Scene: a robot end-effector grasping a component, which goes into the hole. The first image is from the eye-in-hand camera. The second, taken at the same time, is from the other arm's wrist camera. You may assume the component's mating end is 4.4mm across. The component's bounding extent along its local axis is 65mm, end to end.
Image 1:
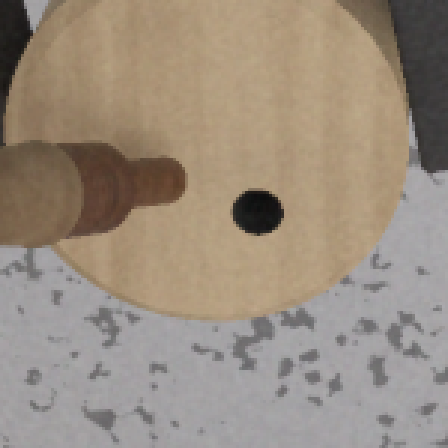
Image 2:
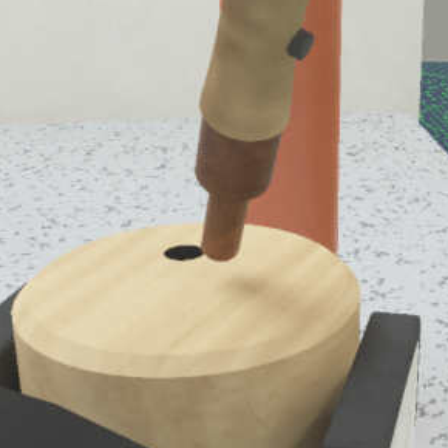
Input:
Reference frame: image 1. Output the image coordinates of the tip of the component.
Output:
x=167, y=180
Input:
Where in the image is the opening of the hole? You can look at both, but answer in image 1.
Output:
x=257, y=212
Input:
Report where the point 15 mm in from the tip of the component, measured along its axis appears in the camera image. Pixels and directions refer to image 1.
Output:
x=86, y=188
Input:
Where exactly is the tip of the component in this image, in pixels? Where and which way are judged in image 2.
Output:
x=220, y=247
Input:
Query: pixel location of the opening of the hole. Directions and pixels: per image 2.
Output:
x=184, y=252
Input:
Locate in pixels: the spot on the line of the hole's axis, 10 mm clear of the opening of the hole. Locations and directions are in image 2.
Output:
x=180, y=177
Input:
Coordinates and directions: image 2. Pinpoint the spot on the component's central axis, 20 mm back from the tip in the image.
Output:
x=241, y=130
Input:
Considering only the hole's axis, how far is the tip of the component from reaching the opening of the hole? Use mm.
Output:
4 mm
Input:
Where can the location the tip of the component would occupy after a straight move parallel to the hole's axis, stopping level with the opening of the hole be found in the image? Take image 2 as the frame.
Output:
x=221, y=280
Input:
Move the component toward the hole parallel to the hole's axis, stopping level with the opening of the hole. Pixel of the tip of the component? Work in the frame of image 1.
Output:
x=172, y=160
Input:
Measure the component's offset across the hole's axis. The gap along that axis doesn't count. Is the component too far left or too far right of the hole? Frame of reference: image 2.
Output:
right
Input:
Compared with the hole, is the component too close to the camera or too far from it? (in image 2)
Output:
Too close
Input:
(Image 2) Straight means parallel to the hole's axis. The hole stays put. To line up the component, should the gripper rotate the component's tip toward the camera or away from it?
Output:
Rotate the tip 30° toward the camera.
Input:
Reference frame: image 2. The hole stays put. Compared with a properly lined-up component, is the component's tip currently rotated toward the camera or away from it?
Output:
The tip is rotated 30° away from the camera.
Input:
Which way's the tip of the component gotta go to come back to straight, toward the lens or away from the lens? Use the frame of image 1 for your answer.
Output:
Toward
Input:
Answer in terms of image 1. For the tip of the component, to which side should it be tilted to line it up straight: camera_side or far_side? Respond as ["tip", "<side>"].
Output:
["tip", "camera_side"]
